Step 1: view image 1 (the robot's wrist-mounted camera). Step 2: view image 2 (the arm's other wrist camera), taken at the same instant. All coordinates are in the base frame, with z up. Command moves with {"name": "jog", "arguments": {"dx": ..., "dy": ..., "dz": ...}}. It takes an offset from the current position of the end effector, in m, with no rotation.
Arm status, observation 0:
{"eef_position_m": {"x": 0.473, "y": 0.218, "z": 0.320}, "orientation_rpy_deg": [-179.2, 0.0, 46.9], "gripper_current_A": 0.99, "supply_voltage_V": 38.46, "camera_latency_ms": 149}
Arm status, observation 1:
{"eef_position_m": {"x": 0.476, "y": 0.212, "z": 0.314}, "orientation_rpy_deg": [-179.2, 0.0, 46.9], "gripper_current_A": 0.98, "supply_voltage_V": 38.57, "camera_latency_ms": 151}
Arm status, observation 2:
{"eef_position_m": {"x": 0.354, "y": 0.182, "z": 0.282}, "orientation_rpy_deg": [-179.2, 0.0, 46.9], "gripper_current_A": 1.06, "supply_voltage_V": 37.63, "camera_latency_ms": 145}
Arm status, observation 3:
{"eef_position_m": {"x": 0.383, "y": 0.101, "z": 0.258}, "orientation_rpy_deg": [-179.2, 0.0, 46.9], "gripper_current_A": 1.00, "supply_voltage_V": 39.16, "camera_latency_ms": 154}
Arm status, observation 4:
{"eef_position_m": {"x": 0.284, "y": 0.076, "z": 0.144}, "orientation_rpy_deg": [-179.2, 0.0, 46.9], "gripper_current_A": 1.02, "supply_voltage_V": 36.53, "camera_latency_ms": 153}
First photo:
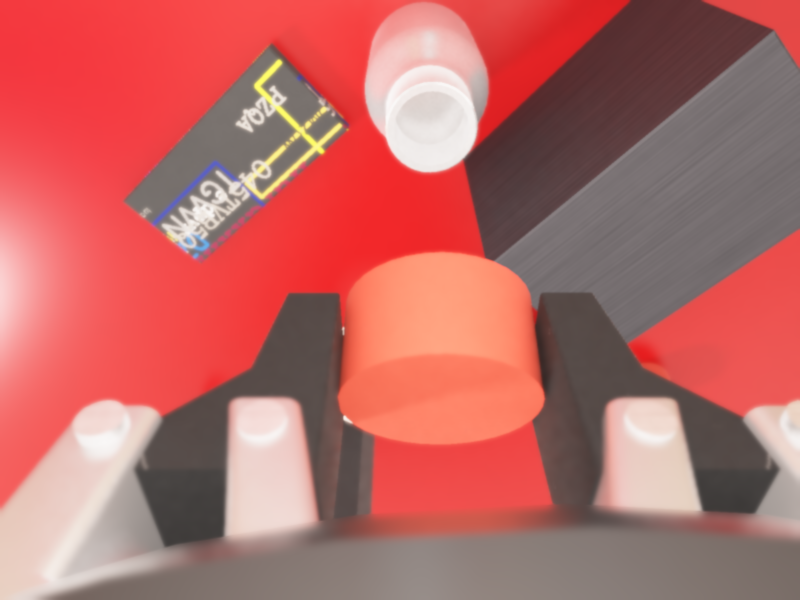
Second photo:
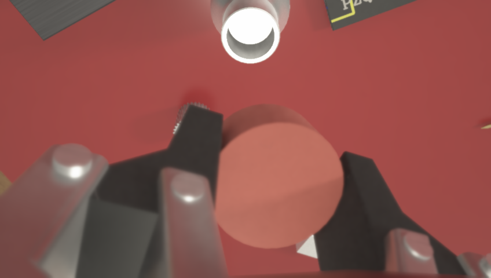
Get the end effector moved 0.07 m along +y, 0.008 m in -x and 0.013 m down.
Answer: {"name": "jog", "arguments": {"dx": -0.008, "dy": 0.070, "dz": -0.013}}
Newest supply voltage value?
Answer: 36.53 V
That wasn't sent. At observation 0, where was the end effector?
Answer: {"x": 0.473, "y": 0.218, "z": 0.320}
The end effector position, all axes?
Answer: {"x": 0.284, "y": 0.076, "z": 0.144}
